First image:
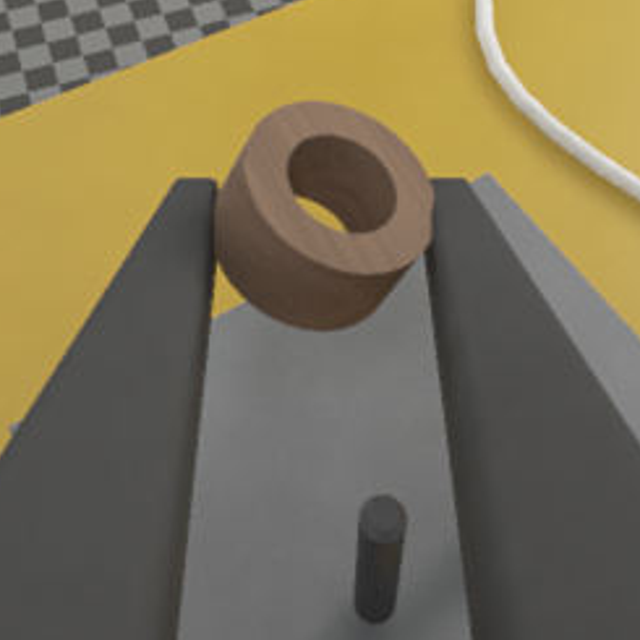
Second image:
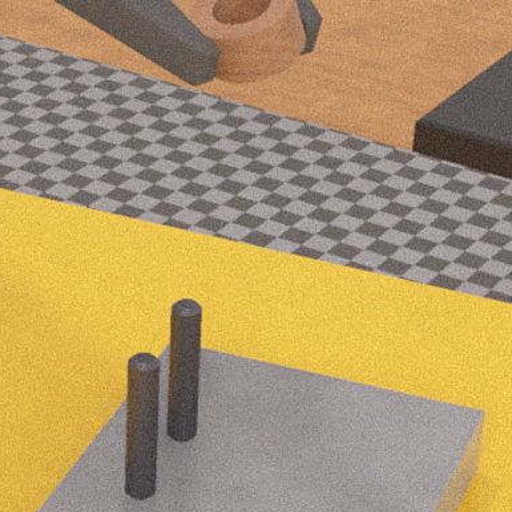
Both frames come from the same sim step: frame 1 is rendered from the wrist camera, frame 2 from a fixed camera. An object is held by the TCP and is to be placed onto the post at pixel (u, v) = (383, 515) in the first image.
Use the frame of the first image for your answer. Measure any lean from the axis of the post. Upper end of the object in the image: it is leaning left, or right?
right

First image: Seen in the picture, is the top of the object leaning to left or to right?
right

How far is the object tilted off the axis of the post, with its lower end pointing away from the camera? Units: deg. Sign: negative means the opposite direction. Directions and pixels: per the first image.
-1.8

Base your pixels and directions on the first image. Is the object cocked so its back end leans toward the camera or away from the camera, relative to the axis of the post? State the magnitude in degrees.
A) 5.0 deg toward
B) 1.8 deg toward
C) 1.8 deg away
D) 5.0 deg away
C

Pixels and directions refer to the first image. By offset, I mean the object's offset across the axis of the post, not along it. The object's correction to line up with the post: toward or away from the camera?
Toward

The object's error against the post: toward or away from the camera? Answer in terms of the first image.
Away
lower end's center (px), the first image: (301, 243)
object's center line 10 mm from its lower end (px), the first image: (331, 199)
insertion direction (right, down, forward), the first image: [0.00, 0.71, 0.70]
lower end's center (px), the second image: (255, 50)
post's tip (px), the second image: (186, 303)
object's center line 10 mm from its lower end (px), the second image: (245, 17)
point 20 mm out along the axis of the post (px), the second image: (189, 234)
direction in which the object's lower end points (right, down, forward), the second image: [0.30, 0.67, 0.68]
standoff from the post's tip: 69.4 mm
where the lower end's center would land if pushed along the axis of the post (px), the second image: (241, 298)
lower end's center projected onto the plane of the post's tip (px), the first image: (304, 478)

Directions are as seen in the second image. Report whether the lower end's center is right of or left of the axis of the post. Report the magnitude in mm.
14.1 mm right

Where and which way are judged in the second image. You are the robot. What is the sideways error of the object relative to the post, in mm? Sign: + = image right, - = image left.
+14.1 mm
